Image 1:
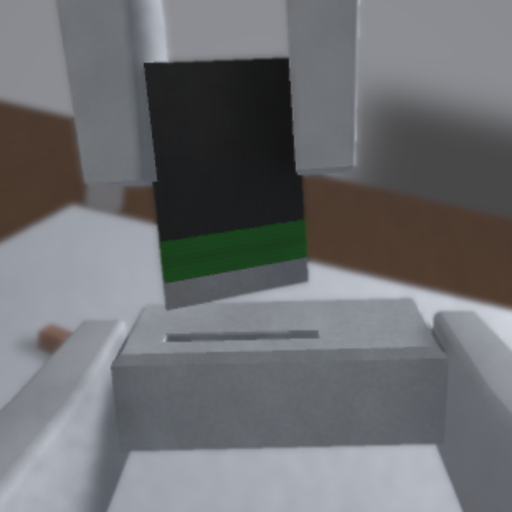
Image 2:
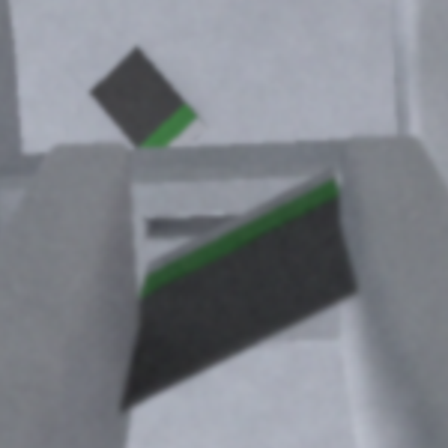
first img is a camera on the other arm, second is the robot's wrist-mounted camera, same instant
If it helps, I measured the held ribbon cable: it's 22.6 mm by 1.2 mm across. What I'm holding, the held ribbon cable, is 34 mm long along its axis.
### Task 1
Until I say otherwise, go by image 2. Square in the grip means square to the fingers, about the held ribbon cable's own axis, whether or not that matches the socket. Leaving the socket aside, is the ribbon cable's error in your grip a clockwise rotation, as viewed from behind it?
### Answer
No

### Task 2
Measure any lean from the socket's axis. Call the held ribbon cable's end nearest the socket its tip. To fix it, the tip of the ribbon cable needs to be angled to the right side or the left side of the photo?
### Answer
It needs to be angled to the right side.

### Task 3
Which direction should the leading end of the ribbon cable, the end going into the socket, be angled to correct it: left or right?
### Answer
right

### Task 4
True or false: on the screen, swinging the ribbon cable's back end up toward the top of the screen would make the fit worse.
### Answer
False

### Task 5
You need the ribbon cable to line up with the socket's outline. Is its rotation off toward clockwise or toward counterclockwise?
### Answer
It's off toward counterclockwise.

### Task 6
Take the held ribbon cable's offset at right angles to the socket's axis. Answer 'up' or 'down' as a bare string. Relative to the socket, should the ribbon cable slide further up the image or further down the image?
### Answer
down

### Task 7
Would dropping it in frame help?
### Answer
Yes

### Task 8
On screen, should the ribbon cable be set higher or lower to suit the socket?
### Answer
lower
